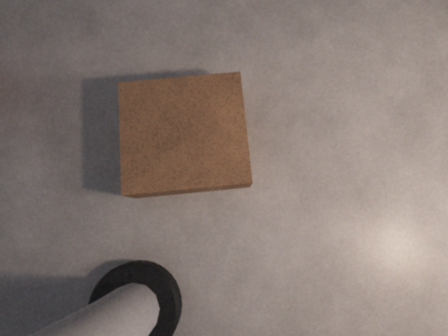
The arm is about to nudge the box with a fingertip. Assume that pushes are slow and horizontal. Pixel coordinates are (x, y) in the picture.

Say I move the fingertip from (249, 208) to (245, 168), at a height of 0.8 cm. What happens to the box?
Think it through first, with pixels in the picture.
In the picture, it goes mostly up.
The center of mass is at (186, 136). Projected to the push's height, it's at (188, 140).
The push's line passes right of the center of mass.
Pushing up, right of the center of mass, turns it counterclockwise.
Answer: It slides, and turns counterclockwise by about 15° (seen from above).
